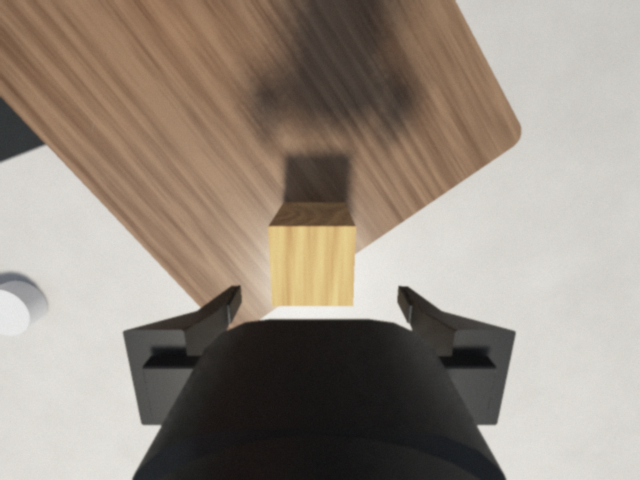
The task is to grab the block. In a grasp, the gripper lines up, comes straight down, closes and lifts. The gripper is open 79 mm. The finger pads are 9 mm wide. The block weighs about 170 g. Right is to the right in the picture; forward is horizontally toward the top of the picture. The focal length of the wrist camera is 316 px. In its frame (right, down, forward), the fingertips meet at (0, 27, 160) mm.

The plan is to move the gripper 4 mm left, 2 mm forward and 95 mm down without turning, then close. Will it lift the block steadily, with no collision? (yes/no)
yes

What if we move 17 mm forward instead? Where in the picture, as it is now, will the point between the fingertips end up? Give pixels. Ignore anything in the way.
(319, 262)
